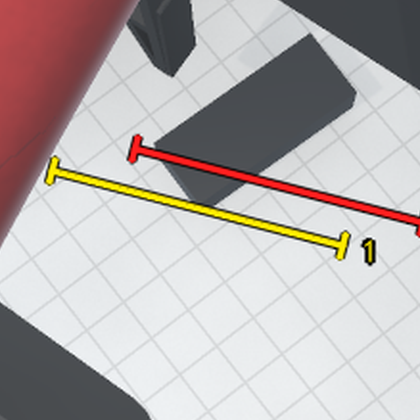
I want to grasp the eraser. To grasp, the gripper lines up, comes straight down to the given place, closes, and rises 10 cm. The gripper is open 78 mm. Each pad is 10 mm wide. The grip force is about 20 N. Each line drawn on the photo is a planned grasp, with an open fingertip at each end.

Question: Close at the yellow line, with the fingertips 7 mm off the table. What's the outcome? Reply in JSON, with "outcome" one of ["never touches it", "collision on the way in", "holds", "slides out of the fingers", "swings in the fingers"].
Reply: {"outcome": "slides out of the fingers"}
